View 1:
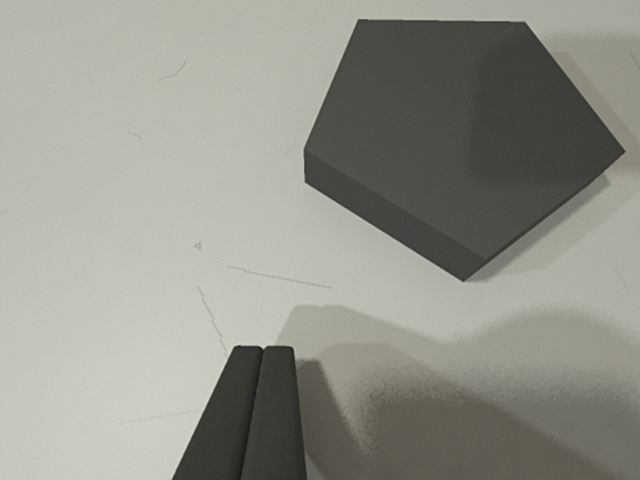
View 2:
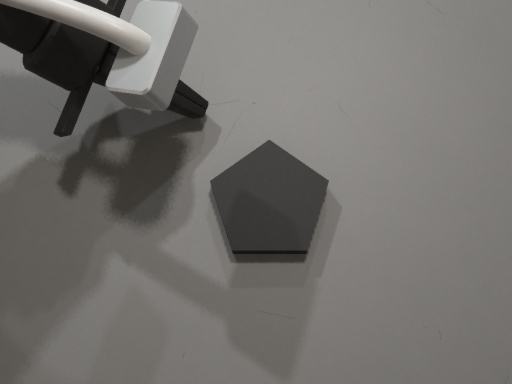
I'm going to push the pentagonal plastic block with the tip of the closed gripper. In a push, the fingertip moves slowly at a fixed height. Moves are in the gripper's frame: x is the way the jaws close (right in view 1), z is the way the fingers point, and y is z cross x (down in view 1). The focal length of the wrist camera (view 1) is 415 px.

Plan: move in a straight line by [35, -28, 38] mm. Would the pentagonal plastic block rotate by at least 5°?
No.
